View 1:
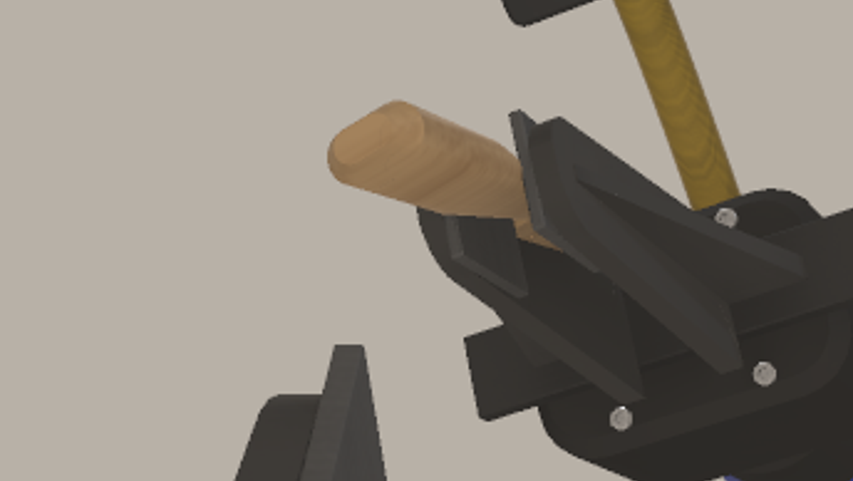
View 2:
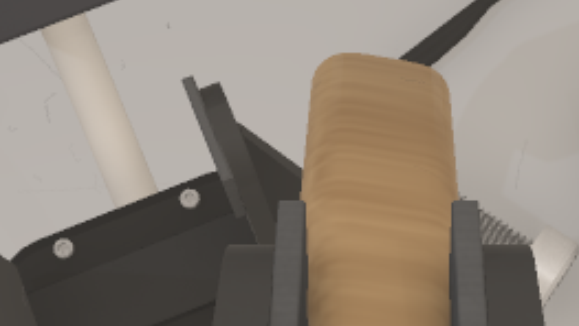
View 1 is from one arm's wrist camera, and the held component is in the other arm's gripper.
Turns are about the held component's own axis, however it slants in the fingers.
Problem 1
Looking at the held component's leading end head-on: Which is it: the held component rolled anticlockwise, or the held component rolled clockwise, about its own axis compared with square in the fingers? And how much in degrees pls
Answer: 11 degrees anticlockwise
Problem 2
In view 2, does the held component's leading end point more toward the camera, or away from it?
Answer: away
